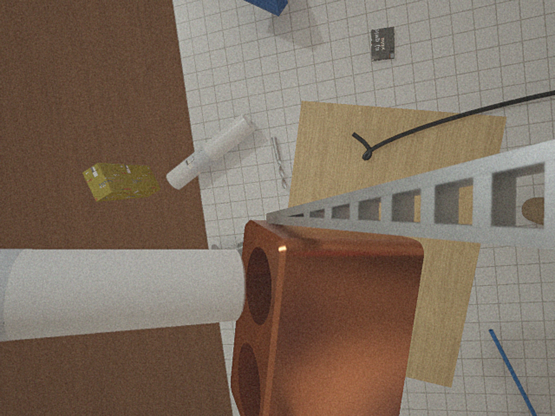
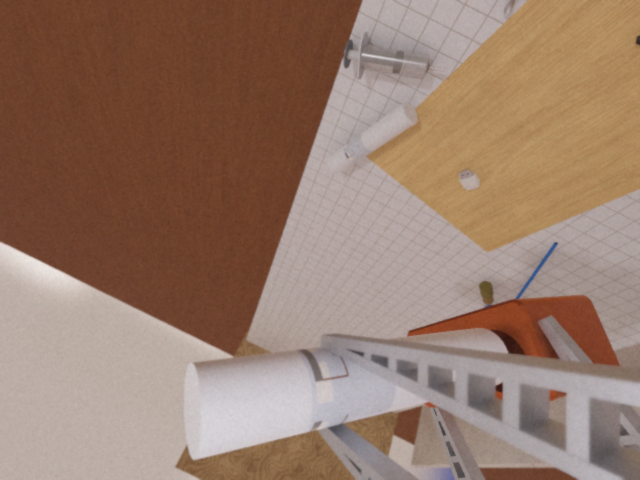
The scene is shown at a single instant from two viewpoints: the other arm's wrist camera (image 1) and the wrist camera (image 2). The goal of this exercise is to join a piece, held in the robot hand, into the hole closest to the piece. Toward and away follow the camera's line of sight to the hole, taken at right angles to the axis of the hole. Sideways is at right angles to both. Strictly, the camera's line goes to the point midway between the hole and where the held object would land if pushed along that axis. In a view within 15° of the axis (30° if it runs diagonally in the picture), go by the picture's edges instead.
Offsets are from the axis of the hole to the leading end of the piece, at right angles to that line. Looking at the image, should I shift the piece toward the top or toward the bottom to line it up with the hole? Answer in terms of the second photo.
Shift it toward the bottom of the image.

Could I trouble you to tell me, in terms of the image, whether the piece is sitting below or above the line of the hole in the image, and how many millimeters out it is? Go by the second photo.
Above, 3.0 mm
